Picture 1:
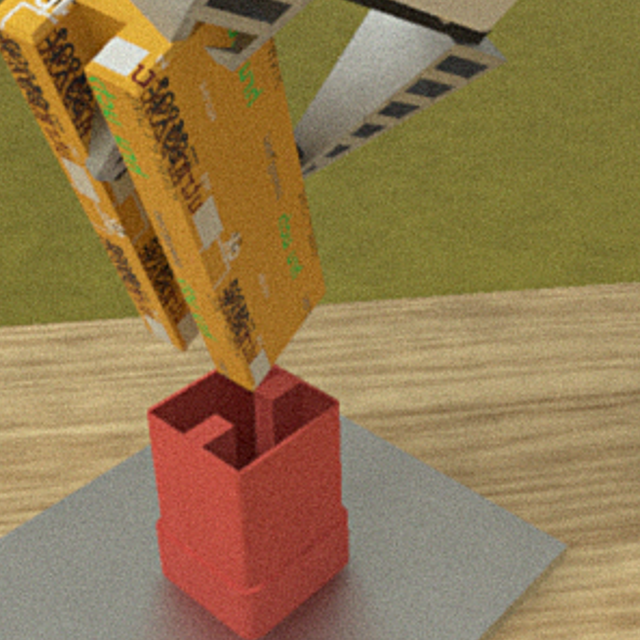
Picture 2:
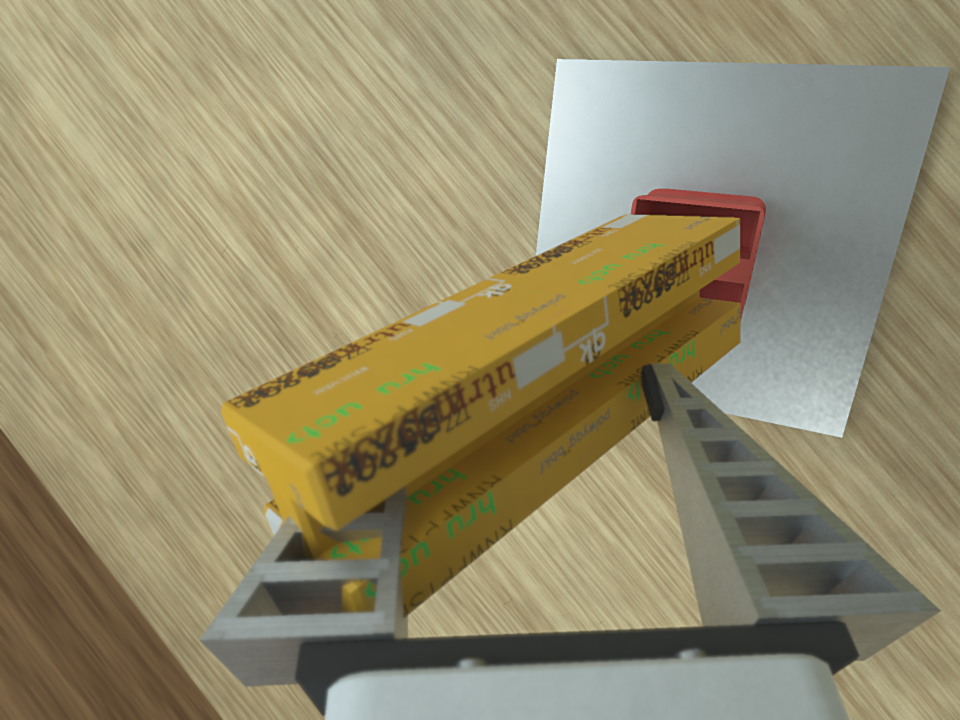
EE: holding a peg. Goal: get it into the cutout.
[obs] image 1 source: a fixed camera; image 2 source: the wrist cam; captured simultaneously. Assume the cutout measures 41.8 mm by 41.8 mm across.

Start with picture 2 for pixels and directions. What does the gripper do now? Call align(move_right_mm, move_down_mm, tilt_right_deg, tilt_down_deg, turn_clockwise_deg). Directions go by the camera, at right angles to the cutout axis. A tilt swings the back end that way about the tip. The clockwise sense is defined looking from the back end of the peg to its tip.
align(-1.8, 0.5, 24, -14, 9)
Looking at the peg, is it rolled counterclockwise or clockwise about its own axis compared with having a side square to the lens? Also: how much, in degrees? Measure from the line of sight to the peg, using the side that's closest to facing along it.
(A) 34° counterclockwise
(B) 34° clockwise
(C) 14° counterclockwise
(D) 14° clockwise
B
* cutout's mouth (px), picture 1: (243, 407)
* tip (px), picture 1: (239, 313)
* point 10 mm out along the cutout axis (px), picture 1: (241, 382)
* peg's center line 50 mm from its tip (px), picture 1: (207, 225)
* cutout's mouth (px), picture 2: (685, 263)
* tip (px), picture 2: (682, 275)
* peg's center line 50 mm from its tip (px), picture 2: (581, 337)
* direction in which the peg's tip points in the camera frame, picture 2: [0.72, -0.41, 0.56]
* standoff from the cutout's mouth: 34.5 mm
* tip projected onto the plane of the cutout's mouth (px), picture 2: (691, 262)
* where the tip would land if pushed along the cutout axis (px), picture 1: (246, 403)
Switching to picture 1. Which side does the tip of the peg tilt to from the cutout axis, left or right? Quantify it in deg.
right, 7°
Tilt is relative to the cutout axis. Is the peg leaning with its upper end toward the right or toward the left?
Its upper end is leaning toward the left.
